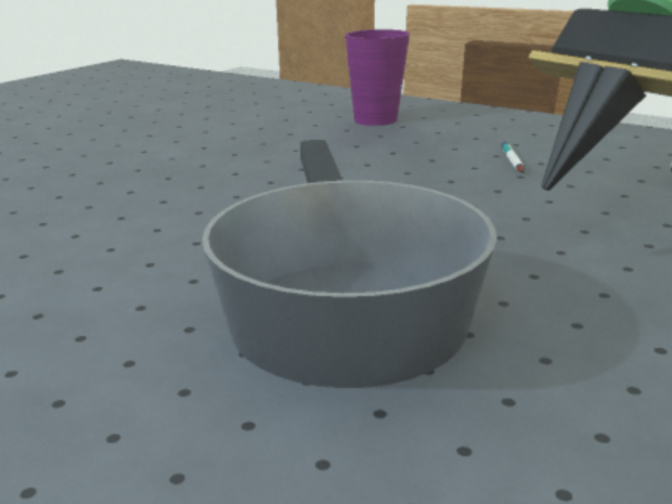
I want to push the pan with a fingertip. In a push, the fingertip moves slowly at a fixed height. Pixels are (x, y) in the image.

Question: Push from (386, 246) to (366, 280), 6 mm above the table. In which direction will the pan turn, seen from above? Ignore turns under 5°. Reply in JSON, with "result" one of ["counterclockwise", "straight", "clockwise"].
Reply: {"result": "straight"}
